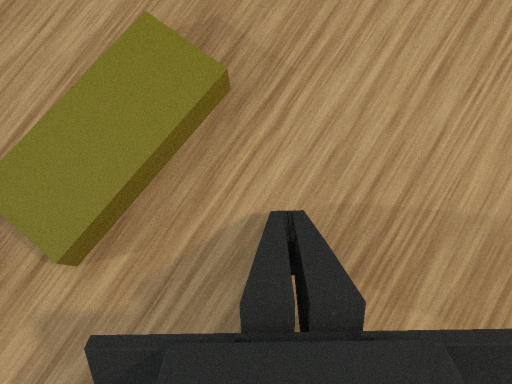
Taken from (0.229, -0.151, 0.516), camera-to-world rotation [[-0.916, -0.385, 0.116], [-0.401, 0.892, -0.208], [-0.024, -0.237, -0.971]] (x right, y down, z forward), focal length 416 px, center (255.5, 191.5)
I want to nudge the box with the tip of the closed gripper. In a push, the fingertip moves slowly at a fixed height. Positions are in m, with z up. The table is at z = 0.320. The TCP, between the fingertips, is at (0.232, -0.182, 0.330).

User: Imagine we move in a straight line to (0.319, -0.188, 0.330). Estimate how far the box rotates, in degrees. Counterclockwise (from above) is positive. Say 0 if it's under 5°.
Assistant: 0

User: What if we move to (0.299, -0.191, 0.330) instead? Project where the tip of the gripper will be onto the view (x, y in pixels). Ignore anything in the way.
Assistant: (163, 153)
